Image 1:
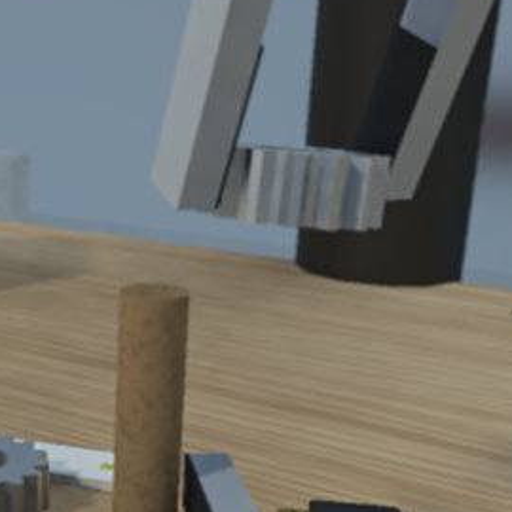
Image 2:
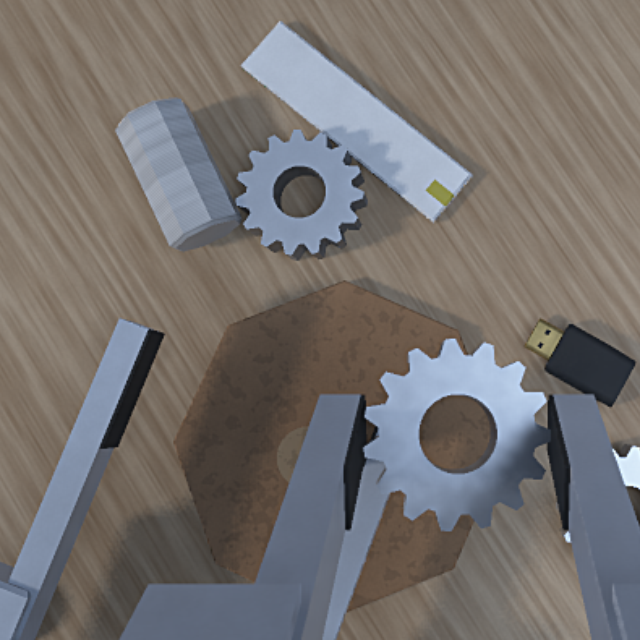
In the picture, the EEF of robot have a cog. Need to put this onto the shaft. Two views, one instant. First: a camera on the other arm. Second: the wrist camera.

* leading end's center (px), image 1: [285, 216]
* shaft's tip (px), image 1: [154, 291]
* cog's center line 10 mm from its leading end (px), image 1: [292, 157]
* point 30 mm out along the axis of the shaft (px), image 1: [163, 98]
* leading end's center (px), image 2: [453, 431]
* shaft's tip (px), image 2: [306, 457]
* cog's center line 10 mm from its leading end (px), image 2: [457, 433]
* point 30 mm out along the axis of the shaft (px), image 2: [278, 470]
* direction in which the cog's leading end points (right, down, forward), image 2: [-0.07, 0.14, 0.99]
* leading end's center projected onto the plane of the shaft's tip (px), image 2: [453, 429]
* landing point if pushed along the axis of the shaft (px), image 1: [280, 273]
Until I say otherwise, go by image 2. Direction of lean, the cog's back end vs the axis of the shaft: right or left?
right
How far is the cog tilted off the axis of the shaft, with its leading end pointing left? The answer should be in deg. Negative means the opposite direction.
3.9
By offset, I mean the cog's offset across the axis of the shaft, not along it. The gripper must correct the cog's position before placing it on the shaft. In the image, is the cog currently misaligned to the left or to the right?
To the right
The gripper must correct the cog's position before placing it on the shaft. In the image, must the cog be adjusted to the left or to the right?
To the left
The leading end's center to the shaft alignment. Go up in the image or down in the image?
down
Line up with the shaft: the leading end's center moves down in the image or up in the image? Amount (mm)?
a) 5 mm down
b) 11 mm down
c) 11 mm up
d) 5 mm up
a
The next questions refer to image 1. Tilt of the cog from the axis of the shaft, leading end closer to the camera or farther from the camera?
closer
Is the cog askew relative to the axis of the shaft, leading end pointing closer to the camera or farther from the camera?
closer
